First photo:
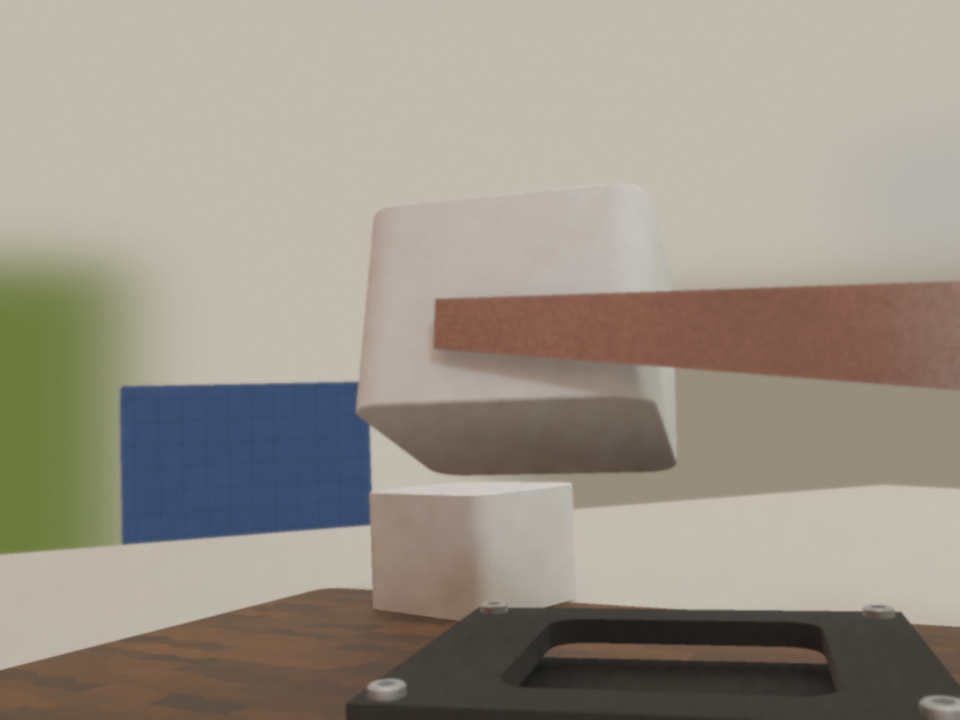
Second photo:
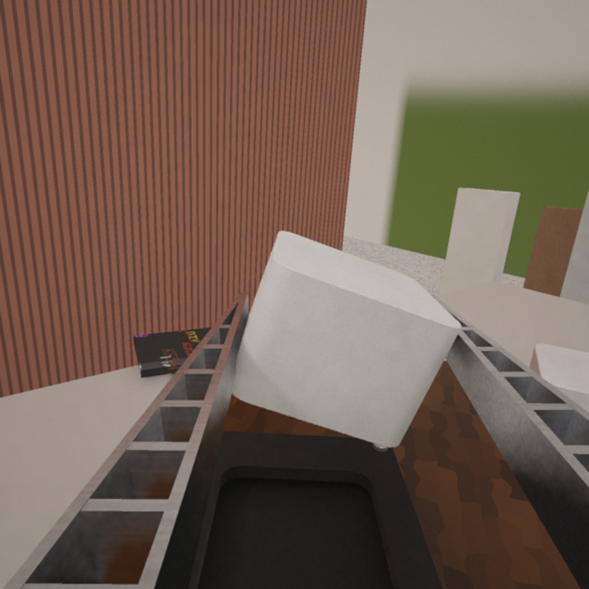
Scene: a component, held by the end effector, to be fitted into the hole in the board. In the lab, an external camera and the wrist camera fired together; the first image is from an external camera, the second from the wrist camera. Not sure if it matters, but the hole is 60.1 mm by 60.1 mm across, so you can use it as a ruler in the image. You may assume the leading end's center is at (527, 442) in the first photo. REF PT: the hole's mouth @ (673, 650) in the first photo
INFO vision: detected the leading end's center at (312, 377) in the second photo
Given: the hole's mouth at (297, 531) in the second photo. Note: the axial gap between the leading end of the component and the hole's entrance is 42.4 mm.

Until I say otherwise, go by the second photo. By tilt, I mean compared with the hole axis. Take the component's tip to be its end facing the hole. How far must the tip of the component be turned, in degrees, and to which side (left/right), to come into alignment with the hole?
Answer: 17 degrees, right
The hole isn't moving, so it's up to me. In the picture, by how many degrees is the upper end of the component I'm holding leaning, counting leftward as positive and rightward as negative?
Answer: -17°
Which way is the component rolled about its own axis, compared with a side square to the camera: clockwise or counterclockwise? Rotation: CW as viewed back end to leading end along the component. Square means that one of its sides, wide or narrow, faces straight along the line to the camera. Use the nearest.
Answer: counterclockwise
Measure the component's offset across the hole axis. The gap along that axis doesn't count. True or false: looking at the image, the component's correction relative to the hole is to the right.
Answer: False
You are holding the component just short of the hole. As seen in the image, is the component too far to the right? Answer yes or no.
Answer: Yes
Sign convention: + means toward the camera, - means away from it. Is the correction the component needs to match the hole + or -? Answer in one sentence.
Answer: The correction is +.
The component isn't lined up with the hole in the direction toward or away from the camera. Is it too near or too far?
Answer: Too far
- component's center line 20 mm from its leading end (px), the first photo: (529, 354)
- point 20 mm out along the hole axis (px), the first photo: (668, 549)
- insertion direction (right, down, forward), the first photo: [0.04, 1.00, -0.07]
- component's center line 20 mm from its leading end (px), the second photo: (332, 331)
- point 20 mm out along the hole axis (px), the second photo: (301, 482)
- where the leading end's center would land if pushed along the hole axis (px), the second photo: (304, 471)
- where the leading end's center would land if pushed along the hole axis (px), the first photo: (535, 644)
